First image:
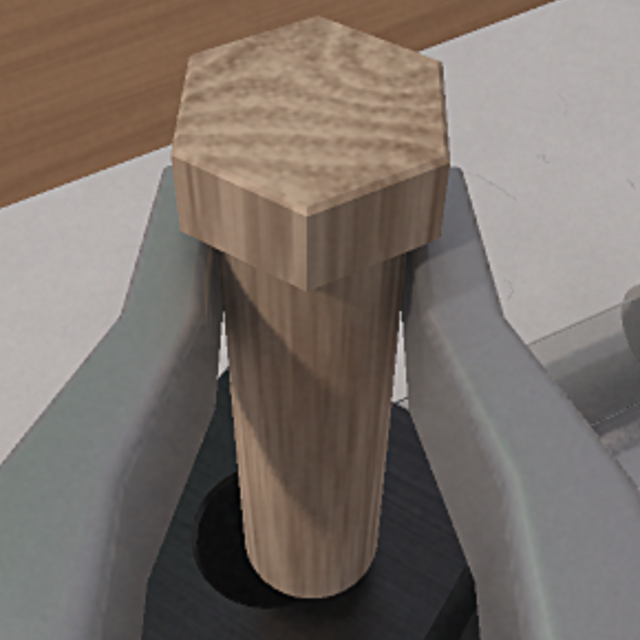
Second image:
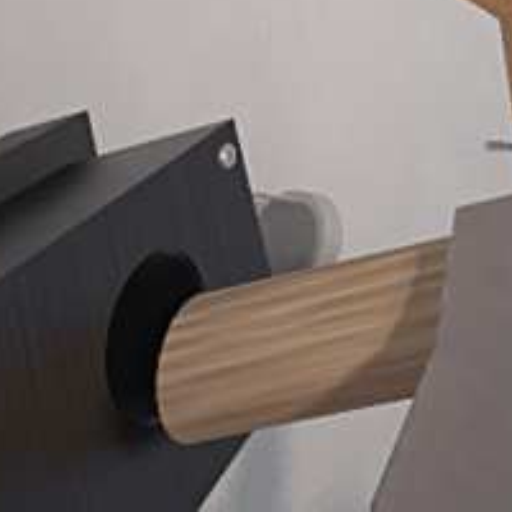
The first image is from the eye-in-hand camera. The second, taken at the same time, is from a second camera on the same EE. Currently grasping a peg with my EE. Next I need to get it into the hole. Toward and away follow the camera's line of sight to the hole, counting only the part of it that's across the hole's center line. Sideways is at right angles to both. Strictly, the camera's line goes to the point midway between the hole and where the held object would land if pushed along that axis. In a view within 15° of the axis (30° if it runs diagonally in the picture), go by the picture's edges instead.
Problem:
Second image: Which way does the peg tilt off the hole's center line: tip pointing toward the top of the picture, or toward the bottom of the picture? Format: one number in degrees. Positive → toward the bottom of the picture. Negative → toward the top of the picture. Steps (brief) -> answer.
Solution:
Tip at [198, 364]
30 mm back along its center line: [366, 327]
If it were straight, that would be at [366, 327]
The difference has a component of 0.8 px toward the bottom of the picture
At about 8.01 px/mm, that's 0.8 / 8.01 = 0.1 mm
Its rear end leans asin(0.1 / 30) = 0° that way
So: 0

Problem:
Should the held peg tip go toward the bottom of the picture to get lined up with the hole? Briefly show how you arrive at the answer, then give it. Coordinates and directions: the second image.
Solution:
Tip at [198, 364], hole at [160, 331]
Gap along the axis ≈ 4.7 mm
Pushed straight in, it lands at [173, 370]
Its miss has a component of 42.9 px toward the bottom of the picture
Scale that way ≈ 7.79 px/mm
Offset = 42.9 / 7.79 = 5.5 mm
So: no

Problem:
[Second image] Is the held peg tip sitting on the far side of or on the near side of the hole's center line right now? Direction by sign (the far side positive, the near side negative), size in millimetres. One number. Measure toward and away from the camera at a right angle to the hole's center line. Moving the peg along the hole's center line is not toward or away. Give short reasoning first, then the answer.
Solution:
The second image: tip at [198, 364], hole at [160, 331]
The first image: tip at [311, 534], hole at [269, 532]
Let g be the gap along the axis, d the offset away from the second image's camera, and s the offset downward in the second image
s ≈ 5.5 mm
In the second image it looks 6.0 mm out along the axis: 0.77 g + 0.64 d - 0.01 s = 6.0
In the first image it looks 5.8 mm across the axis (right is positive): 0.9 d + 0.44 s = 5.8
Solving: g = 4.7 mm, d = 3.8 mm
So: 3.8

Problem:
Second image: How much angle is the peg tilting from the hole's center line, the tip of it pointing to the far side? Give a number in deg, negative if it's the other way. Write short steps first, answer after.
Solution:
Tip at [198, 364]
30 mm back along its center line: [366, 327]
If it were straight, that would be at [366, 327]
The difference has a component of 0.5 px to the far side
At about 3.25 px/mm, that's 0.5 / 3.25 = 0.2 mm
Its rear end leans asin(0.2 / 30) = 0° that way
So: 0

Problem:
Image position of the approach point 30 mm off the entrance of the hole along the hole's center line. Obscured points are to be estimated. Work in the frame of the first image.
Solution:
[261, 419]

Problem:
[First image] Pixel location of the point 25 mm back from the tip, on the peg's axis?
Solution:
[311, 438]

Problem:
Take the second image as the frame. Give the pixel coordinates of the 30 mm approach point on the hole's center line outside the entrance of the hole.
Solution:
[325, 292]

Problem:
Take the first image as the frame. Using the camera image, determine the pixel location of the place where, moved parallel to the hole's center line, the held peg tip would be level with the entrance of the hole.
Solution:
[311, 549]

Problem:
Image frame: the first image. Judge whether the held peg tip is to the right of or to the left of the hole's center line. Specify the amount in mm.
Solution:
right, 6.0 mm

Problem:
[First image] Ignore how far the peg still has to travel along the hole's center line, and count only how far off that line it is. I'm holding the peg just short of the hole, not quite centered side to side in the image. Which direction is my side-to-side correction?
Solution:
Leftward.
